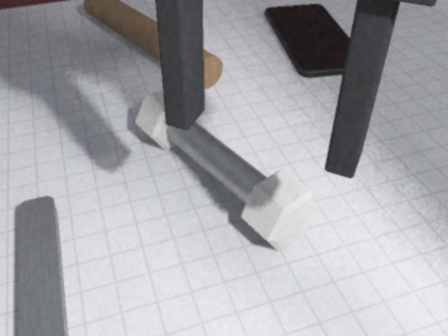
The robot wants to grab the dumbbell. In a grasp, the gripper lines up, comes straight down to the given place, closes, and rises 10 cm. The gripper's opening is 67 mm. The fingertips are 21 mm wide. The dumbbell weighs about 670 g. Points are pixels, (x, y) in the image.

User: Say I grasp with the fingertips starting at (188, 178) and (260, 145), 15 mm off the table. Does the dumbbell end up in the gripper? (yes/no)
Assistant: yes
